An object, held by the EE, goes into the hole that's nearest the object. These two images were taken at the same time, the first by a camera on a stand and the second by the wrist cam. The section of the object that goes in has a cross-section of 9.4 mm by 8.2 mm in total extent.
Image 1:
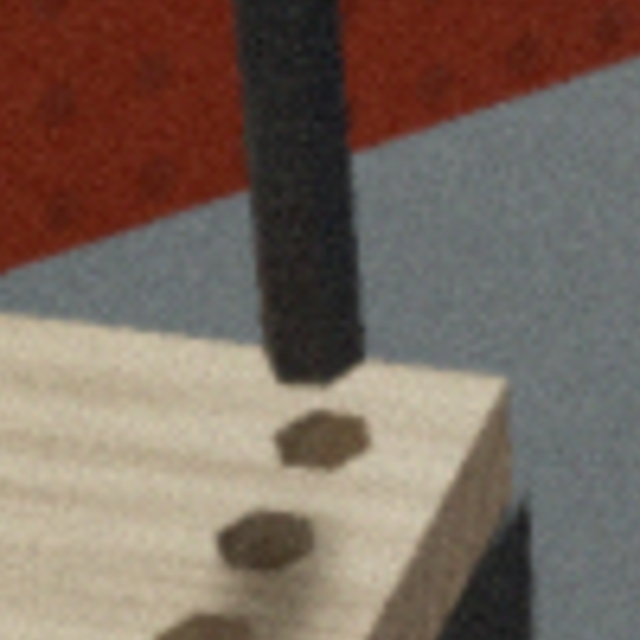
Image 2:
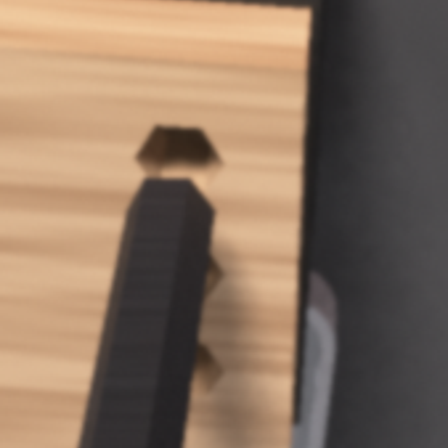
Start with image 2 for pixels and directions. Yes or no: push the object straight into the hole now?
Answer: No. Twist the object 5 degrees clockwise, as seen from its tail end. Then guide it straight in.
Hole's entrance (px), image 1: (322, 440)
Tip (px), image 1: (315, 363)
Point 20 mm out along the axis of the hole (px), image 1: (305, 252)
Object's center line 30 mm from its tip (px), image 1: (291, 68)
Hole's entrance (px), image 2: (179, 160)
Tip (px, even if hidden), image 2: (171, 207)
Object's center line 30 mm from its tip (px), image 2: (139, 394)
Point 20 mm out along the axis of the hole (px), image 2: (159, 272)
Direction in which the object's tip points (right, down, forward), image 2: [-0.01, -0.72, 0.69]
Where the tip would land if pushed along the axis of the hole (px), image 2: (179, 162)
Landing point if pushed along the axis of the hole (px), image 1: (322, 441)
